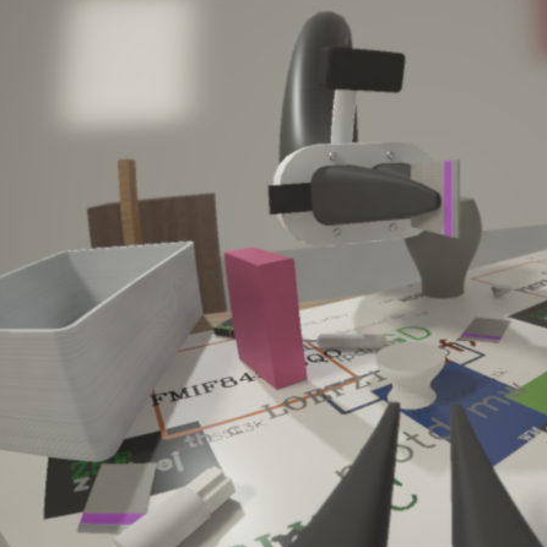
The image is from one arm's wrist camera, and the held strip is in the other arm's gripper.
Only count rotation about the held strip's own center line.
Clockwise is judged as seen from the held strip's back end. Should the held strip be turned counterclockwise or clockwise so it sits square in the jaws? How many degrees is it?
Clockwise, 2°

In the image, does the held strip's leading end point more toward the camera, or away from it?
Toward
